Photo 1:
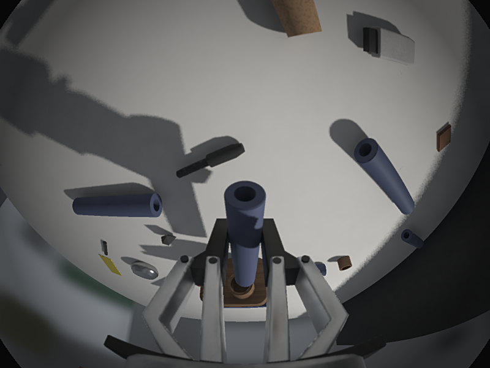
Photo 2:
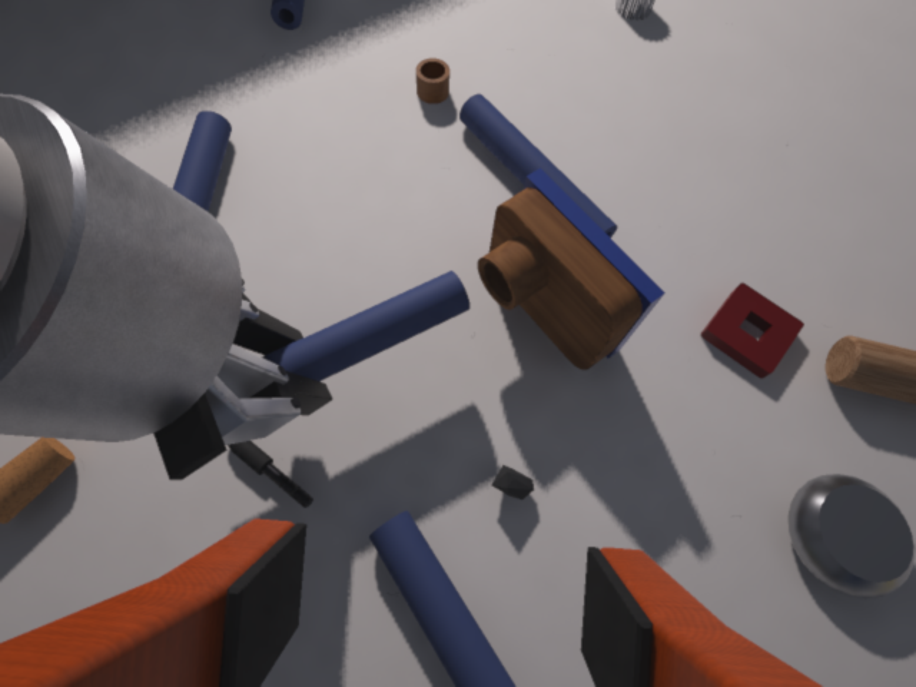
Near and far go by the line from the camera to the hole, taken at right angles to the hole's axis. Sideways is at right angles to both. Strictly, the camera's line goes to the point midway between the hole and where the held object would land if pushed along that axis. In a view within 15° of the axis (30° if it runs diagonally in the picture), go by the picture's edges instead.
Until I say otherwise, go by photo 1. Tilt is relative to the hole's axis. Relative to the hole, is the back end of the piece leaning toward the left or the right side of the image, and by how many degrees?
Toward the right side, 7 degrees

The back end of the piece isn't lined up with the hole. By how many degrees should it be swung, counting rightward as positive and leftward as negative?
-7°

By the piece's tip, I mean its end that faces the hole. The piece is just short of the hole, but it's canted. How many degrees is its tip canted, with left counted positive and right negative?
+7°

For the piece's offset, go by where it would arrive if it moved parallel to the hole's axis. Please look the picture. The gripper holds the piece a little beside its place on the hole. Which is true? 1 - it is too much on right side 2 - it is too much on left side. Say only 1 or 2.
1

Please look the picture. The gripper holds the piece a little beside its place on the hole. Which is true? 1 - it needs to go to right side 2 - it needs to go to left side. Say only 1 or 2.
2

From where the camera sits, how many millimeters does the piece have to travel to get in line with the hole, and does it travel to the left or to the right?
8 mm, to the left
